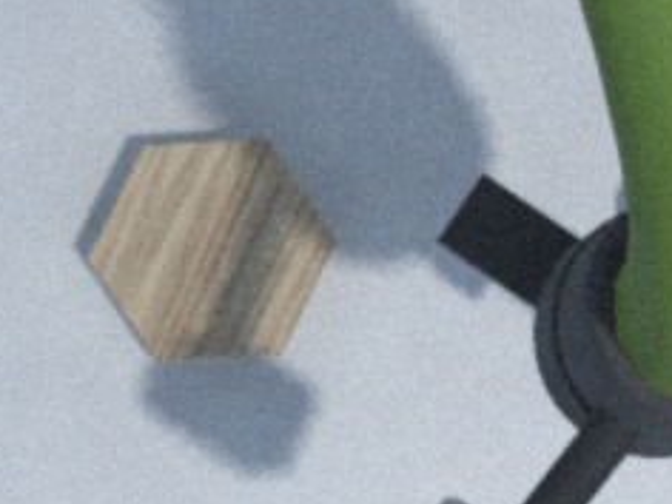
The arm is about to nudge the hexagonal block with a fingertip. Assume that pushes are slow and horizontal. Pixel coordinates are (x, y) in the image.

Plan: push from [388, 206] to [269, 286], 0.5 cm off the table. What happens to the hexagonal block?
It slides, and turns clockwise by about 20° (seen from above).
